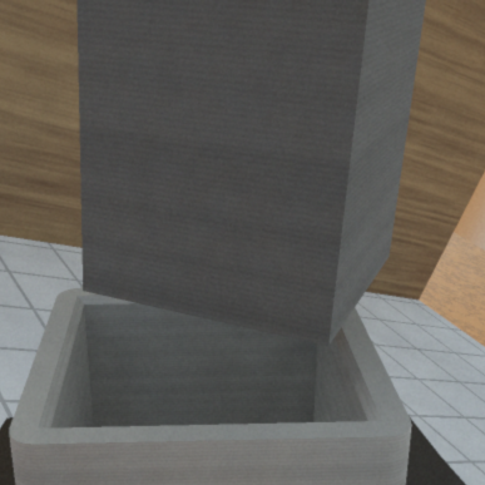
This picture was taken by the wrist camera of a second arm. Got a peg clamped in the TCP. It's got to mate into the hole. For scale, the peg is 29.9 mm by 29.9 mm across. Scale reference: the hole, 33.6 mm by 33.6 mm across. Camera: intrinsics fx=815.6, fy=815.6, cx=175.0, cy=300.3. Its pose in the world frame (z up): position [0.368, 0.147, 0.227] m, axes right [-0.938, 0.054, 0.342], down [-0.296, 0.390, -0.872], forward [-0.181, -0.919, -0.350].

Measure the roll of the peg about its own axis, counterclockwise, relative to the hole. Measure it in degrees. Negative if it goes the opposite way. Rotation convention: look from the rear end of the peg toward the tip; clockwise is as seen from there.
-25
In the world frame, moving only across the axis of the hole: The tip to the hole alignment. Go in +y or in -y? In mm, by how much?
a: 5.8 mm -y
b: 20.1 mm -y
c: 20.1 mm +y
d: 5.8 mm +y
d
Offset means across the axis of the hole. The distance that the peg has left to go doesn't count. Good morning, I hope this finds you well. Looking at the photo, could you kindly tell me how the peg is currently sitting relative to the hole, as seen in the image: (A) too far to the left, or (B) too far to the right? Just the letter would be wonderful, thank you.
B
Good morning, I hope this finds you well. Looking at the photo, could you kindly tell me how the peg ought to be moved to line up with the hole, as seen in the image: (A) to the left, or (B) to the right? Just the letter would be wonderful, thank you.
A
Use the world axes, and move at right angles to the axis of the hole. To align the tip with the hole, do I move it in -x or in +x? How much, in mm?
5.5 mm +x
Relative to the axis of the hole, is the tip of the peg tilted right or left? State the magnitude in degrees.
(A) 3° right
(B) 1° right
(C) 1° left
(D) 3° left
D
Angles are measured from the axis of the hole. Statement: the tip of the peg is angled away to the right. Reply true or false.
false
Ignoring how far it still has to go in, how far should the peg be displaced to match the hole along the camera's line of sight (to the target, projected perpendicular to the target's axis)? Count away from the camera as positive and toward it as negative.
-6.4 mm
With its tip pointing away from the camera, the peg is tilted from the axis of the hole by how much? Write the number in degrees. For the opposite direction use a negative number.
1
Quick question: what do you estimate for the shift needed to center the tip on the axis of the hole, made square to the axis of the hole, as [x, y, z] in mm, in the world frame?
[5.5, 5.8, -2.2]
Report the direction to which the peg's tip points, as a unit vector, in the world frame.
[-0.32, -0.02, -0.95]
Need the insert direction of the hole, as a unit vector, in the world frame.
[-0.37, 0.00, -0.93]
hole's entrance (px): (204, 348)
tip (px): (245, 272)
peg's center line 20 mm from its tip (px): (256, 113)
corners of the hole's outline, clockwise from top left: (83, 298), (319, 292), (370, 416), (48, 423)
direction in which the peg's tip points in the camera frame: [-0.03, 0.91, 0.41]
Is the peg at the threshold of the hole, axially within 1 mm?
no
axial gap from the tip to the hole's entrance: 7.5 mm
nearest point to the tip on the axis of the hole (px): (203, 292)
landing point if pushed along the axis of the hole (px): (245, 326)
